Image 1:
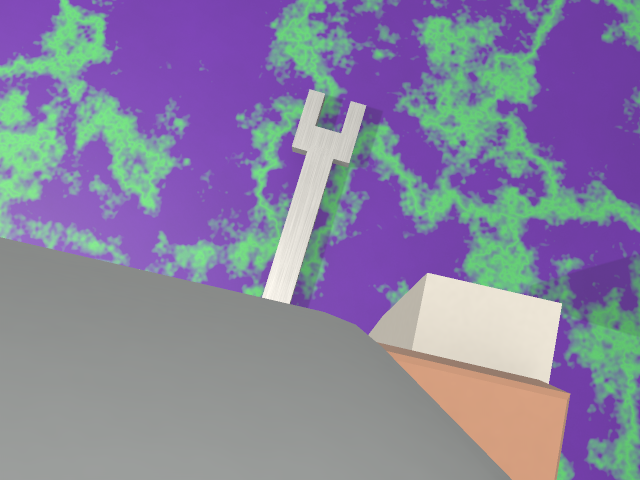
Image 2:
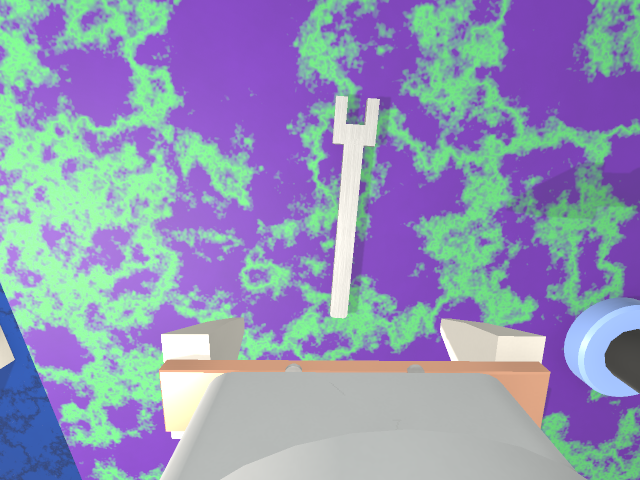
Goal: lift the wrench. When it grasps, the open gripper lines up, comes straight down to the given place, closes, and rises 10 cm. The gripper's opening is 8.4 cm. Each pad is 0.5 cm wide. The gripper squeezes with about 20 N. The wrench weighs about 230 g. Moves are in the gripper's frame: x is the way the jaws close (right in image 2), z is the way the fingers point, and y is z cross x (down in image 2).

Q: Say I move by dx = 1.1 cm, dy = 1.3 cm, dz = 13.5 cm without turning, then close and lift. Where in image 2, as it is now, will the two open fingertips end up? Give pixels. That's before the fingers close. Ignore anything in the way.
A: (294, 264) and (394, 264)

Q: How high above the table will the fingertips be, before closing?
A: 1.4 cm

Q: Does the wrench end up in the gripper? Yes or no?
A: No
